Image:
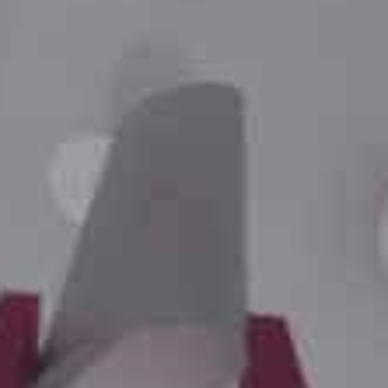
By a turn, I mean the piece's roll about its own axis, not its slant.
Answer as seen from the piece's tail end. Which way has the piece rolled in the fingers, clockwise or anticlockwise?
Anticlockwise
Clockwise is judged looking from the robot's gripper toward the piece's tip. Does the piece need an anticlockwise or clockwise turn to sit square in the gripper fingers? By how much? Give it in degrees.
25 degrees clockwise
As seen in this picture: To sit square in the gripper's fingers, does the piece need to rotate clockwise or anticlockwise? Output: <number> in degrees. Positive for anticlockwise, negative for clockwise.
-25
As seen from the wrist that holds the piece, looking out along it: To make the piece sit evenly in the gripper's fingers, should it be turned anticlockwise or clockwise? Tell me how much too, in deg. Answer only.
25 degrees clockwise
